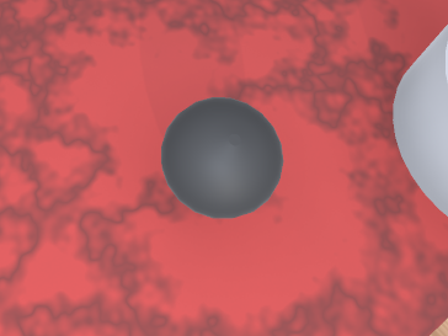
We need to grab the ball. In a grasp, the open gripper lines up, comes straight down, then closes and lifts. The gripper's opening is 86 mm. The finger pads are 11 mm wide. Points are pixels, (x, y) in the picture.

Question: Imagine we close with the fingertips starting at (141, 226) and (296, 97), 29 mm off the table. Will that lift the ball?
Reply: Yes
